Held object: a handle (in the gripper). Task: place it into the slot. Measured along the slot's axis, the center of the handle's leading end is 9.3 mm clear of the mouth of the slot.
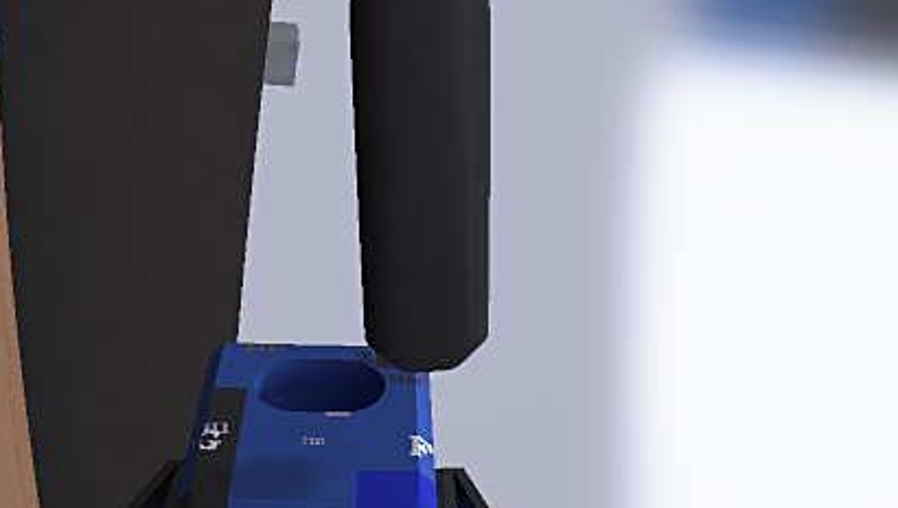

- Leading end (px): (427, 358)
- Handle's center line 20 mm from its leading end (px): (424, 223)
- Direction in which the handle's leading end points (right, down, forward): [0.03, 0.93, 0.36]
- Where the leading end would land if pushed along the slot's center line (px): (424, 413)
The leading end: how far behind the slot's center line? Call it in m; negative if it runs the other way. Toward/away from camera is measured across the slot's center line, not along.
-0.0064
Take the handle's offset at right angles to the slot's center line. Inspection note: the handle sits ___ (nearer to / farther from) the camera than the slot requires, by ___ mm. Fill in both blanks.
Nearer to, 6.4 mm
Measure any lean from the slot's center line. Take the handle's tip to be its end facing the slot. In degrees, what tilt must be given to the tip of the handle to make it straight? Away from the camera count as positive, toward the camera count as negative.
+2°
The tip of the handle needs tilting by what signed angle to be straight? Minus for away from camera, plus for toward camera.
-2°
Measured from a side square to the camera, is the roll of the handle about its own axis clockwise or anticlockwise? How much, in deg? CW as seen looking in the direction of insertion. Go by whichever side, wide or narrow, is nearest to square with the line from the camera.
5° anticlockwise
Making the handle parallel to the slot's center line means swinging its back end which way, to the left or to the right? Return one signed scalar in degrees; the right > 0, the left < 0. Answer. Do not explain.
3
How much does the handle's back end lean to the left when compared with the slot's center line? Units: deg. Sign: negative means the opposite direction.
3
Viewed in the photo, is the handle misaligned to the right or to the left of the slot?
Right
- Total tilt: 3°
